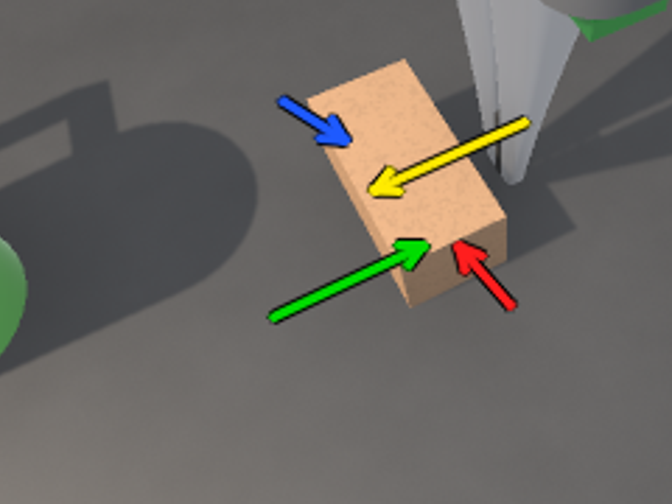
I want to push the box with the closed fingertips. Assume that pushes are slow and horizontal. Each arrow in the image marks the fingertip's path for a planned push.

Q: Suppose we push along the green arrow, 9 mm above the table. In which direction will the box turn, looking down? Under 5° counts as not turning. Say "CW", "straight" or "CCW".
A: CCW
